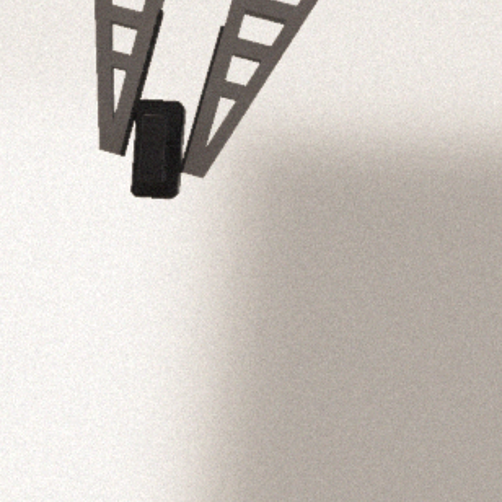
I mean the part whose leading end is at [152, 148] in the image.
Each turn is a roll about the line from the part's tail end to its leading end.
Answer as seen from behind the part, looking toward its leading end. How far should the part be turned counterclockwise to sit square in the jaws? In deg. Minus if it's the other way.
12

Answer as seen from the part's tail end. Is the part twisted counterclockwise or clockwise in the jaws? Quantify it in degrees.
clockwise, 12°

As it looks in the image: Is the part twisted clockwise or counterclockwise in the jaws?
counterclockwise
